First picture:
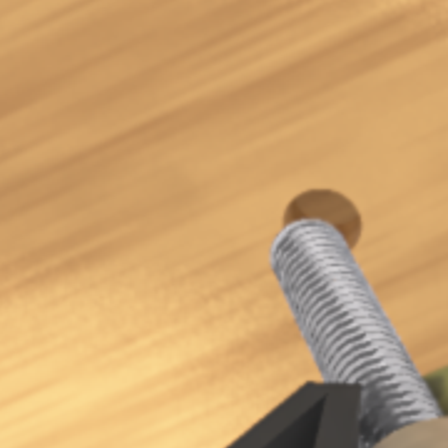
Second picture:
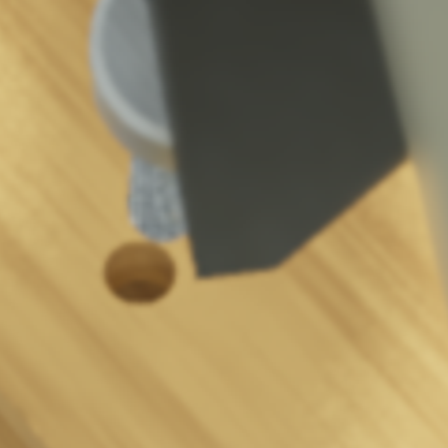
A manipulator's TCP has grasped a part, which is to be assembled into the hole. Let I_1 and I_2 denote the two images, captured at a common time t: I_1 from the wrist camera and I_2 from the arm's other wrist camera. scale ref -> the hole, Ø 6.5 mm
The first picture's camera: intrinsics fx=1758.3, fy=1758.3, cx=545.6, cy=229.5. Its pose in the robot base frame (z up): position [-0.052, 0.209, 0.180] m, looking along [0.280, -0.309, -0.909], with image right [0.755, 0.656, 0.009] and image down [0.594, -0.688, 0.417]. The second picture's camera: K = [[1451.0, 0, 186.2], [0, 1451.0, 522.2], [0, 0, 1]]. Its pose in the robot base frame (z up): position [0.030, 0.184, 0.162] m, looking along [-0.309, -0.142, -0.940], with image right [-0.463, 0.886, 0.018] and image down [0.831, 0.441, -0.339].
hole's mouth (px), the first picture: (322, 224)
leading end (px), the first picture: (306, 251)
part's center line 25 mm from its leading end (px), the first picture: (393, 420)
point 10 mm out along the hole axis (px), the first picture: (308, 278)
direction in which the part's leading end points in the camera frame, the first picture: [-0.34, -0.42, 0.84]
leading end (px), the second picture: (163, 208)
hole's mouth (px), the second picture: (139, 272)
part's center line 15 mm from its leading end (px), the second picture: (172, 160)
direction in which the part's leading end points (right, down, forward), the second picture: [-0.06, 0.01, 1.00]
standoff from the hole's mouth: 9.5 mm
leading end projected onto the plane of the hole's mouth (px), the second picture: (162, 267)
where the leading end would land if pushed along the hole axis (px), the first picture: (319, 201)
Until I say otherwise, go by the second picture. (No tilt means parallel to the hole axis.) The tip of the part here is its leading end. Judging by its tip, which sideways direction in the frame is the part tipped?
Left
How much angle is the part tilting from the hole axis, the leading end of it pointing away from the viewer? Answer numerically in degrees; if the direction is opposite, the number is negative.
19
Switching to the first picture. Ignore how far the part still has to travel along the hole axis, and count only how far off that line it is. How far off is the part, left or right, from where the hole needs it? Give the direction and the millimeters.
0.7 mm left
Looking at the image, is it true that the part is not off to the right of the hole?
Yes
